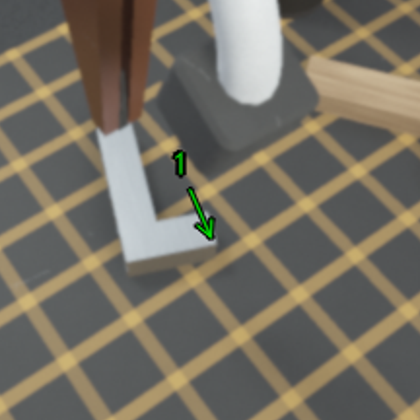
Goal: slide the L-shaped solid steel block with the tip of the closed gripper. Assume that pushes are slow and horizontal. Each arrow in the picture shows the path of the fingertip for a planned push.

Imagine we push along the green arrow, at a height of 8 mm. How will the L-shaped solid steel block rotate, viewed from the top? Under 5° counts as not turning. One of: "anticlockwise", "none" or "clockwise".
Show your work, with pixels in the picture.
The push goes from (190, 189) to (210, 236).
In the picture, it goes mostly down.
The center of mass is at (142, 206).
The push's line passes right of the center of mass.
Pushing down, right of the center of mass, turns it clockwise.
Answer: clockwise
